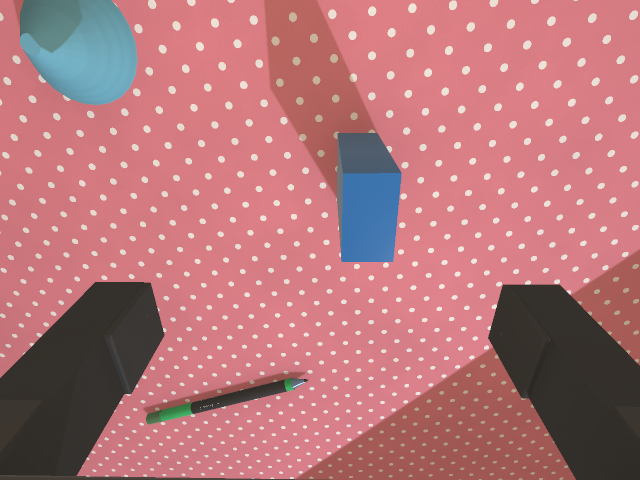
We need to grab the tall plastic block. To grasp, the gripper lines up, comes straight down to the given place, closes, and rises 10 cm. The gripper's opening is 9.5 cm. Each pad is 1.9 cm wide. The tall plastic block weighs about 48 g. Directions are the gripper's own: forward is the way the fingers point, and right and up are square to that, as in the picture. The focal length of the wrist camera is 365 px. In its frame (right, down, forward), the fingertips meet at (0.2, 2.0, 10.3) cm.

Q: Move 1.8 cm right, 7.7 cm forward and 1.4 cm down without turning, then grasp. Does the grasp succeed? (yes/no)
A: yes

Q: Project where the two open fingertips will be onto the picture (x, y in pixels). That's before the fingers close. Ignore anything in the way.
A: (264, 233) and (460, 234)

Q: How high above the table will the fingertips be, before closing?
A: 3.7 cm
